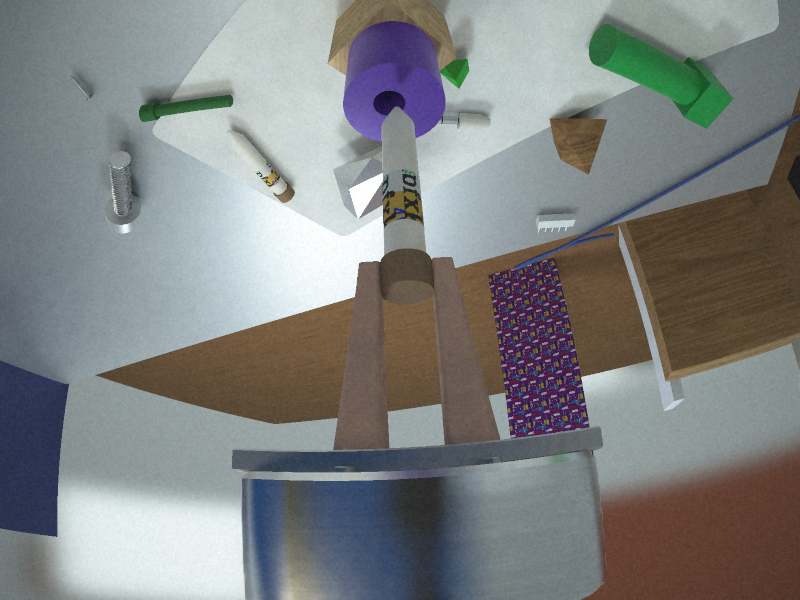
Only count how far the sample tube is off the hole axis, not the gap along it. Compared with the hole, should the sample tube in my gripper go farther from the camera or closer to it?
It should go farther from the camera.
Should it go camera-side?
No.
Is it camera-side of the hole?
Yes.
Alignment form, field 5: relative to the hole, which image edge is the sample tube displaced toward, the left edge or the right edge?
Right edge
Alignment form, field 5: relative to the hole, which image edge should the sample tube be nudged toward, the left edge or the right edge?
Left edge
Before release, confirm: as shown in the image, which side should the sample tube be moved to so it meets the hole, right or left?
Left
